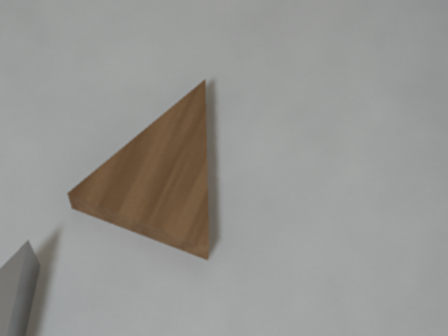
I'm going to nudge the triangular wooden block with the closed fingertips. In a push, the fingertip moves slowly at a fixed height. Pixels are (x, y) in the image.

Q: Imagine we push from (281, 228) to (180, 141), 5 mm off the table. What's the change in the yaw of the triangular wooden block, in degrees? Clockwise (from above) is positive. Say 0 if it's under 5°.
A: -29
